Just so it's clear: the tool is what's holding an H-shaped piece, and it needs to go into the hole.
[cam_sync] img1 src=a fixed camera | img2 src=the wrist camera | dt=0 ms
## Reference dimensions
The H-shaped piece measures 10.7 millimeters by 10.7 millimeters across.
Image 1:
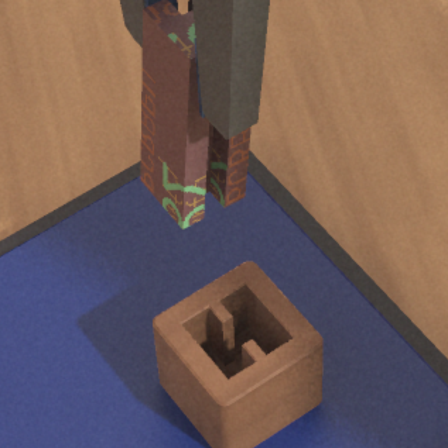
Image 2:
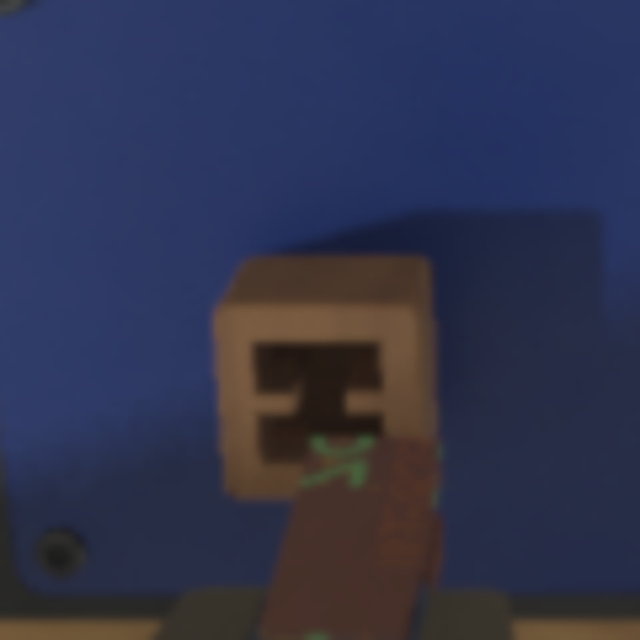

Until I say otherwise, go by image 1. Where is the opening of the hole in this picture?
[237, 330]
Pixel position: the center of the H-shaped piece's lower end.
[192, 188]
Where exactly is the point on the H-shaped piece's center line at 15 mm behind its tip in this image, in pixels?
[196, 118]
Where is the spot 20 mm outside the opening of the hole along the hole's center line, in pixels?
[233, 255]
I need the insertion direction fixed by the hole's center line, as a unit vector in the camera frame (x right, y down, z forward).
[0.04, 0.62, 0.78]
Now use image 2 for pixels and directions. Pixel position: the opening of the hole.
[320, 404]
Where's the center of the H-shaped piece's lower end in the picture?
[378, 495]
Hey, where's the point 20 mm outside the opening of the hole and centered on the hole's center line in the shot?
[295, 474]
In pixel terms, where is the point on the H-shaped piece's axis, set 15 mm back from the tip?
[361, 577]
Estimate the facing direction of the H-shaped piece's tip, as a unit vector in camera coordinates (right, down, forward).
[0.02, -0.48, 0.88]
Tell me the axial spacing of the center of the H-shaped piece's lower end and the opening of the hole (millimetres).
28.2
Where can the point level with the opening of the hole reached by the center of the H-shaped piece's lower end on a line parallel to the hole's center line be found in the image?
[403, 393]
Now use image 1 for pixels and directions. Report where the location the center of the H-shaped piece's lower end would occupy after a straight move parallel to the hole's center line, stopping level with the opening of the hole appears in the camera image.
[201, 298]
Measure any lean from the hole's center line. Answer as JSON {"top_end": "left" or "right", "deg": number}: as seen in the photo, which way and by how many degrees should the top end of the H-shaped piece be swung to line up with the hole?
{"top_end": "left", "deg": 4.8}
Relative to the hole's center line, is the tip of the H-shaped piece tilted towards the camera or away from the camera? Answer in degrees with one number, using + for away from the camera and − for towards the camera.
-2.4
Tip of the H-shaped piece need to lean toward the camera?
No
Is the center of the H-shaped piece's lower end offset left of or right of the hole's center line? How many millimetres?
5.2 mm left
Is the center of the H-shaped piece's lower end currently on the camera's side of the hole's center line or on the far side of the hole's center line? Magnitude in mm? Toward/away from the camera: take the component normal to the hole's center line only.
6.3 mm to the far side
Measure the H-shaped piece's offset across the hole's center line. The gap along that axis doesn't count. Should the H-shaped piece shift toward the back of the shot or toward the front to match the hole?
Toward the front
